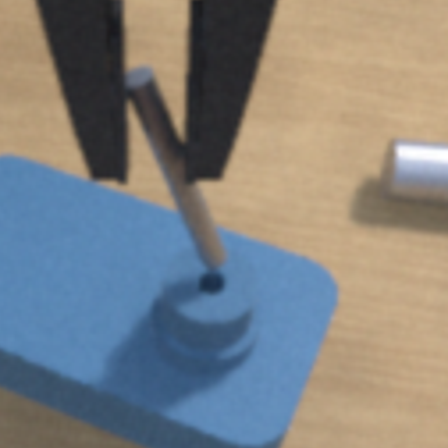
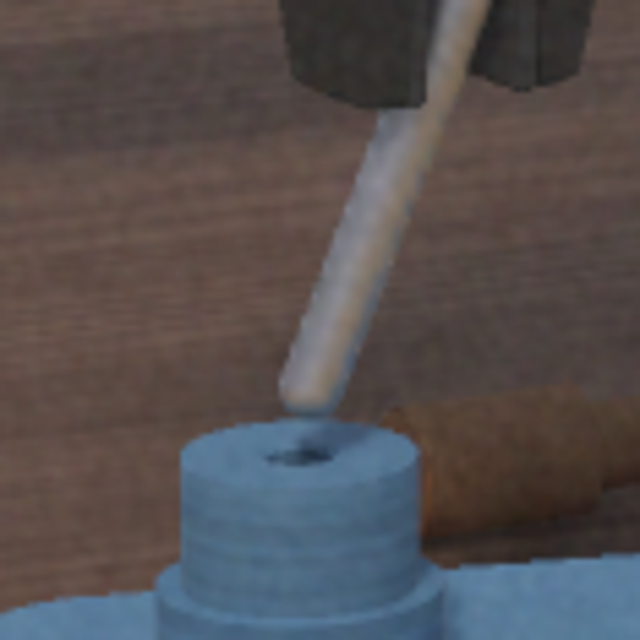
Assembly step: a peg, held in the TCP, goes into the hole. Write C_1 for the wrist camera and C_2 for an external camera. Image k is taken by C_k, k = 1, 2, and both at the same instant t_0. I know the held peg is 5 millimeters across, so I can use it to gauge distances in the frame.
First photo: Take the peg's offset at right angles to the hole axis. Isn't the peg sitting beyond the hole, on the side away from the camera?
Yes
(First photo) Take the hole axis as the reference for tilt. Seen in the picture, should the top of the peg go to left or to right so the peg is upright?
right
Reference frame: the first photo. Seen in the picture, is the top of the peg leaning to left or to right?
left
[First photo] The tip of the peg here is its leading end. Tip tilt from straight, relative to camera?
3° toward the camera.
